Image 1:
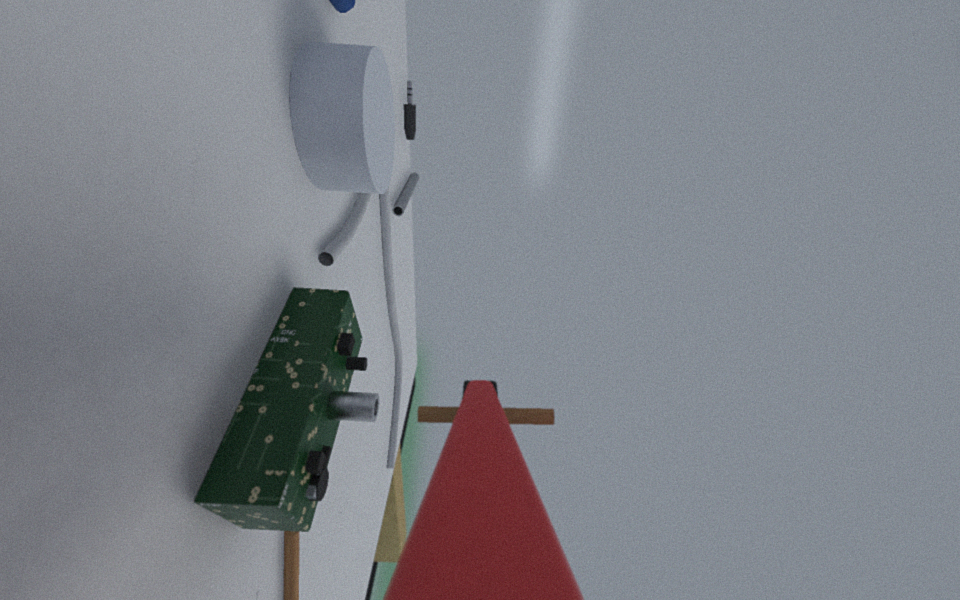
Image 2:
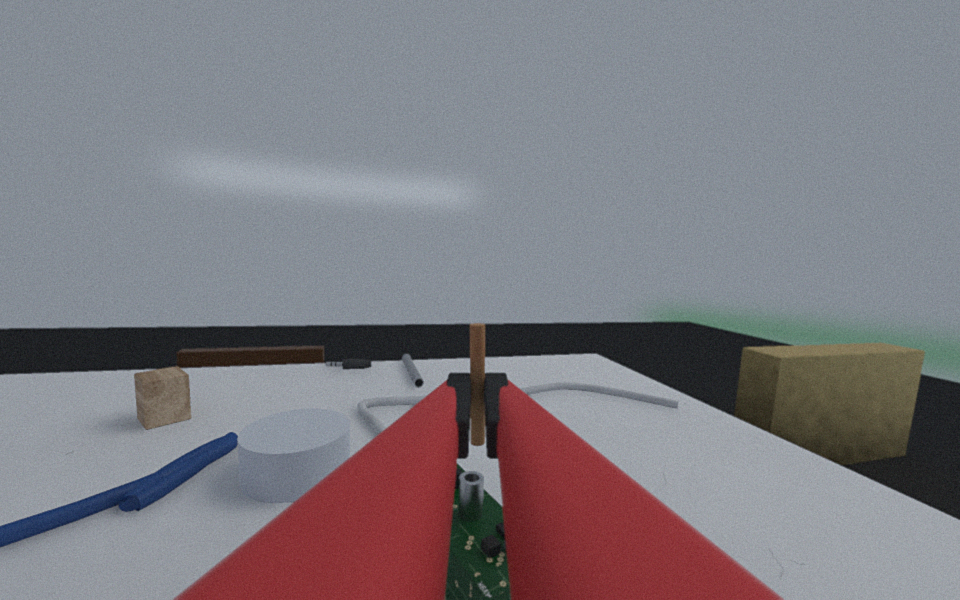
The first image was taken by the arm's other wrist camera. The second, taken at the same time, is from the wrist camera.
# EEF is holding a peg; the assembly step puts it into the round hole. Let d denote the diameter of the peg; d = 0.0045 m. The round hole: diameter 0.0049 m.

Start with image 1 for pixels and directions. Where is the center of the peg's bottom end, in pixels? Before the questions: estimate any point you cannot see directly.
(418, 414)
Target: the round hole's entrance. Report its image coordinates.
(376, 407)
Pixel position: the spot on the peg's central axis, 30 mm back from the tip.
(525, 416)
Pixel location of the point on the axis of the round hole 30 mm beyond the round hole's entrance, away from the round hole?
(483, 413)
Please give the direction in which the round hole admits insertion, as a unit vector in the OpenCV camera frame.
[-1.00, -0.06, -0.02]
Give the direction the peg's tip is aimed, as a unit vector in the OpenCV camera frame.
[-1.00, -0.02, -0.01]
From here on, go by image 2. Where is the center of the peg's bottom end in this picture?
(477, 442)
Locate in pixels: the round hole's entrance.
(471, 477)
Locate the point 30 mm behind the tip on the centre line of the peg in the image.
(477, 349)
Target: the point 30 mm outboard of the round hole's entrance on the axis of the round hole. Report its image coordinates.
(475, 387)
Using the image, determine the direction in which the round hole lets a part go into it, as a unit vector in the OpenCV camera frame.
[-0.04, 0.99, 0.13]
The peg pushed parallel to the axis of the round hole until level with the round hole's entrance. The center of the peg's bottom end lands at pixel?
(476, 477)
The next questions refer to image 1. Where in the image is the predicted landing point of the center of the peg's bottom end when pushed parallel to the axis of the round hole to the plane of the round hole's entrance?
(376, 411)
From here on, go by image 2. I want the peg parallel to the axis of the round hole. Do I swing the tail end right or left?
Right
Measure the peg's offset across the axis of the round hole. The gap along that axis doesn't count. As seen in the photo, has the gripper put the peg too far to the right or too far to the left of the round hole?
It has put it too far to the right.
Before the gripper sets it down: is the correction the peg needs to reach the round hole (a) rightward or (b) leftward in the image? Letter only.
b
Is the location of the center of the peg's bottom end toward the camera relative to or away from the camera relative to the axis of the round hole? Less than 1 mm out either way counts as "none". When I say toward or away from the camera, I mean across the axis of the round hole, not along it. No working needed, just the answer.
none
